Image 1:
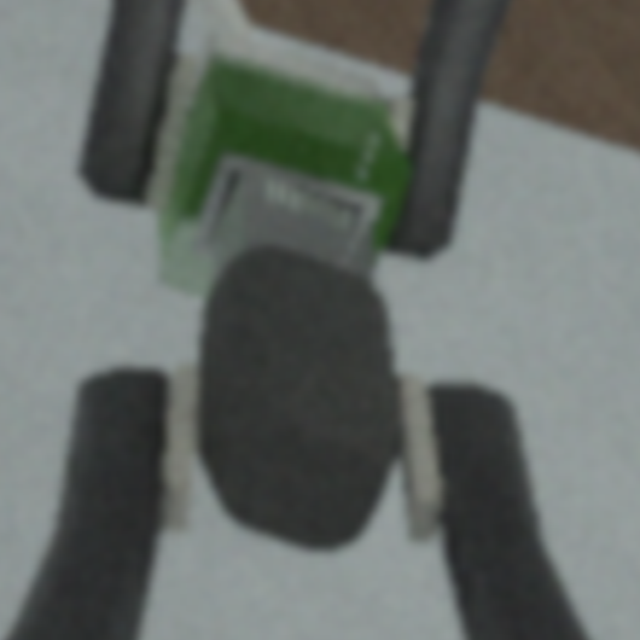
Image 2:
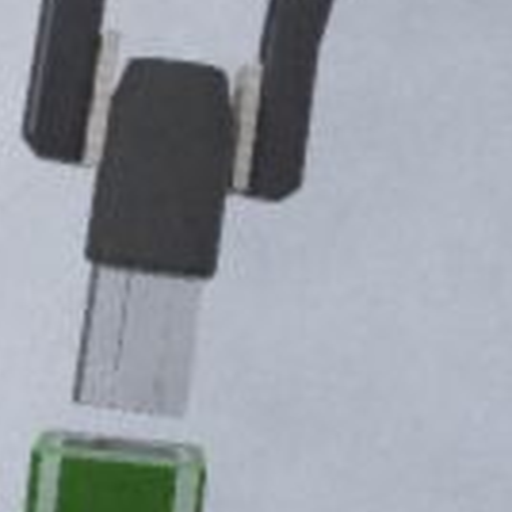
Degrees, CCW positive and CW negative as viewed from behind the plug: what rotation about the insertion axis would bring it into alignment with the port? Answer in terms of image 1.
5°
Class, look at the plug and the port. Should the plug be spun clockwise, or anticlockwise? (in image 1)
anticlockwise
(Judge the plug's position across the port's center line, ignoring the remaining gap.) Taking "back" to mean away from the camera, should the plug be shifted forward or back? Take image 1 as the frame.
back
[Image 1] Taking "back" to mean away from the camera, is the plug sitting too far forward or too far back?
too far forward
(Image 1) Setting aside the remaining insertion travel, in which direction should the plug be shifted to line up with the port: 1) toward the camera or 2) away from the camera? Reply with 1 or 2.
2
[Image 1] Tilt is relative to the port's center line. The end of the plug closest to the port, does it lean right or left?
It leans right.
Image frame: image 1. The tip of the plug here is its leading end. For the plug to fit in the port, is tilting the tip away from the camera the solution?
Yes
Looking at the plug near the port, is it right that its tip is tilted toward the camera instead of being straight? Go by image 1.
Yes
